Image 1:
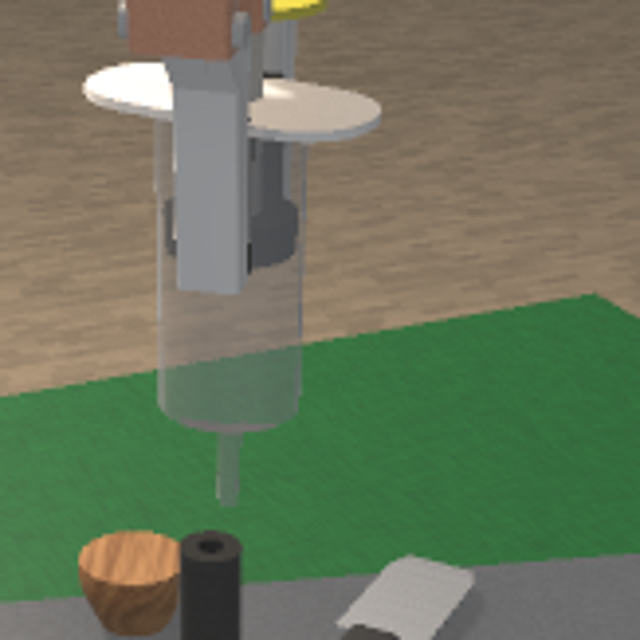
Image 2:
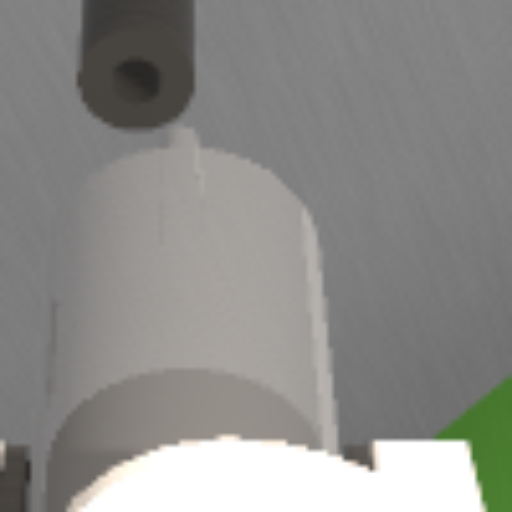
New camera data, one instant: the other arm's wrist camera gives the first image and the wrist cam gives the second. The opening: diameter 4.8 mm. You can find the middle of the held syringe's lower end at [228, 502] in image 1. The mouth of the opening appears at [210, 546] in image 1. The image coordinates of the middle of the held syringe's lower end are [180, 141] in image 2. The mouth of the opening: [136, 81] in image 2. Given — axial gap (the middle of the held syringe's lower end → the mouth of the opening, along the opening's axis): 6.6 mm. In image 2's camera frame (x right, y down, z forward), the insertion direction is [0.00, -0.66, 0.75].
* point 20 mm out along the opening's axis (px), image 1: [210, 440]
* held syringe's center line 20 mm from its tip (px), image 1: [229, 394]
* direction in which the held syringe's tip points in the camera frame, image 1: [-0.05, 0.83, 0.55]
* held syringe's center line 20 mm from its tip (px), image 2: [182, 273]
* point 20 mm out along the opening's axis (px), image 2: [132, 206]
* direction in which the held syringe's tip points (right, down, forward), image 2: [-0.01, -0.66, 0.75]
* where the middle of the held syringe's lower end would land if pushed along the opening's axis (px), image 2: [180, 101]
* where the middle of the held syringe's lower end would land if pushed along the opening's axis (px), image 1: [228, 536]

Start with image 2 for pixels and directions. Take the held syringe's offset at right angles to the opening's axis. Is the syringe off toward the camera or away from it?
away

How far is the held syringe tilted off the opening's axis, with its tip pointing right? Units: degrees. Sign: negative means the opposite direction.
0

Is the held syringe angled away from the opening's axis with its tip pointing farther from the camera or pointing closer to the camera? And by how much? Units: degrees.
0°
